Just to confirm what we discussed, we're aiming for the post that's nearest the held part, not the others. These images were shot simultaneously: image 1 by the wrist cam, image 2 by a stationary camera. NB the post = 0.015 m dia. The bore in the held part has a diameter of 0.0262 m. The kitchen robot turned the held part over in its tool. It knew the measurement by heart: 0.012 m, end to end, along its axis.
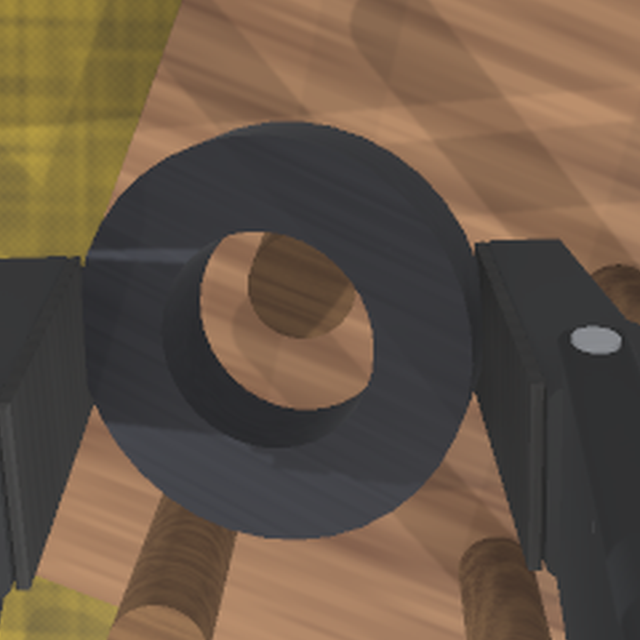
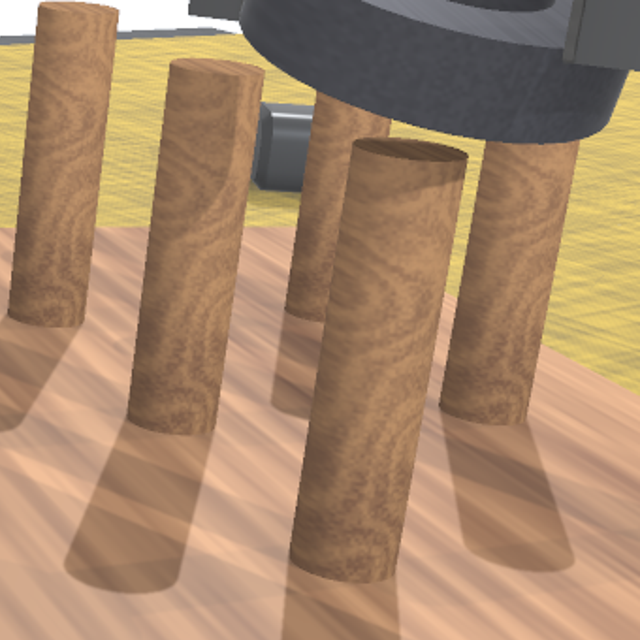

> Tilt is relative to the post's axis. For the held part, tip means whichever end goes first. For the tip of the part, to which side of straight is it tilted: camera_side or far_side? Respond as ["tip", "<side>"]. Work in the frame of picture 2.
["tip", "far_side"]
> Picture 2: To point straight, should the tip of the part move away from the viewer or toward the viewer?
toward
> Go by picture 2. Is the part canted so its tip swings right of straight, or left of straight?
Left
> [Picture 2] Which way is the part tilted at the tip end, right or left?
Left
